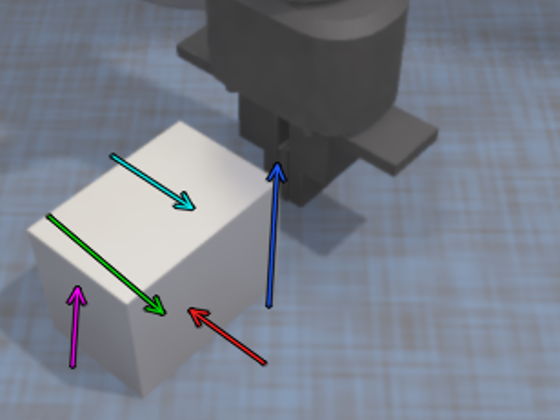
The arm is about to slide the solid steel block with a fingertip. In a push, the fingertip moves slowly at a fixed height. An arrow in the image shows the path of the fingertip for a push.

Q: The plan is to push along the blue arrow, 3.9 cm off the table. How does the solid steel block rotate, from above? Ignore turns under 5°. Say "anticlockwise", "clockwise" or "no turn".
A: anticlockwise
